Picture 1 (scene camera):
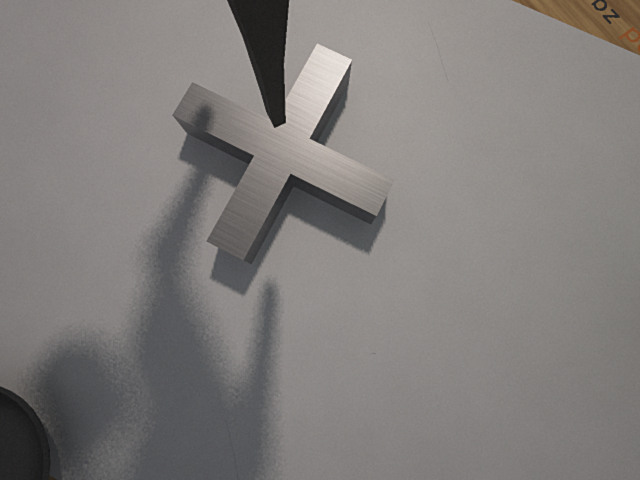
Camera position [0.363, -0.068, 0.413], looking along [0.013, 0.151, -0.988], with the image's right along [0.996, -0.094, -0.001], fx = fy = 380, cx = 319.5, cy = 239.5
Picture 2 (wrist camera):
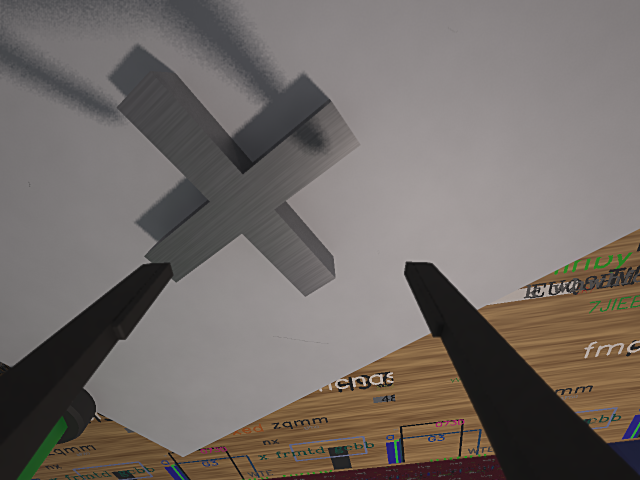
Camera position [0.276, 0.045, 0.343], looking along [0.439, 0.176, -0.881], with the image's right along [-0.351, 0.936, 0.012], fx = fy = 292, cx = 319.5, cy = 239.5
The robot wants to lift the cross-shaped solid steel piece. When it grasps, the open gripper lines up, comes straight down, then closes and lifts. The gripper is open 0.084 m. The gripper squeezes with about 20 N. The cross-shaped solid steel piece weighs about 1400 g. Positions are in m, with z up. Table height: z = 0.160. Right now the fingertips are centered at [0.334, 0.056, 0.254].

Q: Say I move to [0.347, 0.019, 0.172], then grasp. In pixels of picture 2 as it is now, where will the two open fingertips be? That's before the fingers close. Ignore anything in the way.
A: [165, 190] and [303, 190]

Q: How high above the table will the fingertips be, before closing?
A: 0.012 m

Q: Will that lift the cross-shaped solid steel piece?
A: Yes.
